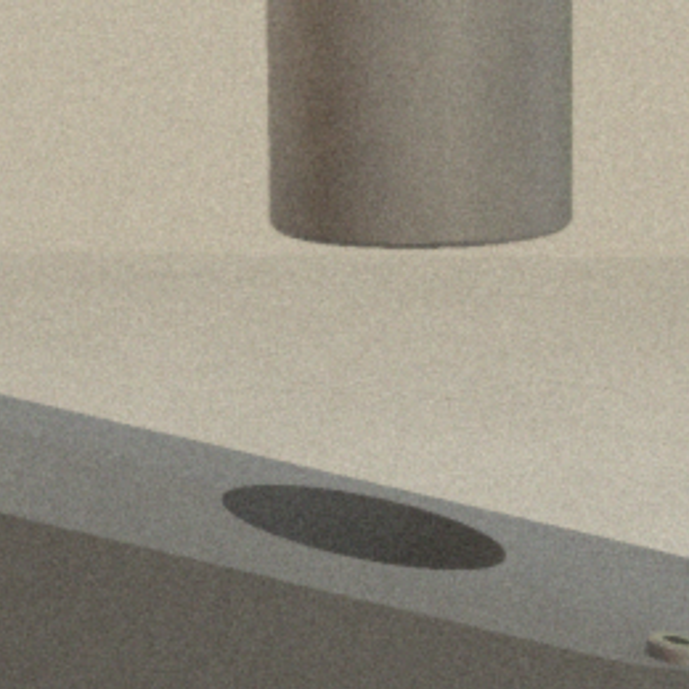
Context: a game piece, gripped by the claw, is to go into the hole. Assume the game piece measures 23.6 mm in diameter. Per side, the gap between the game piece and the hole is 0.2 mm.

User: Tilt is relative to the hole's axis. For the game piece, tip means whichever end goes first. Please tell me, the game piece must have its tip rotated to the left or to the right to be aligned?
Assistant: To the left.
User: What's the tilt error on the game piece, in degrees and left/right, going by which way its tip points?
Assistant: 12.0° right
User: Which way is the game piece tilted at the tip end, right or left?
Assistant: Right
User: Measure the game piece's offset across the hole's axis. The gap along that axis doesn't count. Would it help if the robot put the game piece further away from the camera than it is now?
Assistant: Yes
